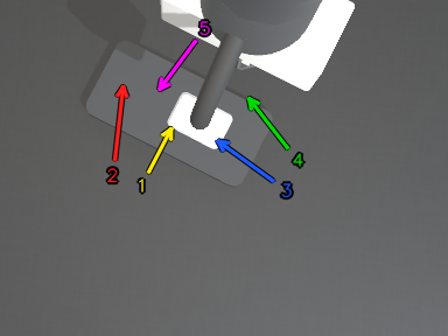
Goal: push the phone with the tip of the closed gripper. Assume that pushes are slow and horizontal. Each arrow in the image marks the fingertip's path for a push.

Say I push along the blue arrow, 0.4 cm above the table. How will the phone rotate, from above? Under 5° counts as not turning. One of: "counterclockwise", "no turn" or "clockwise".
no turn
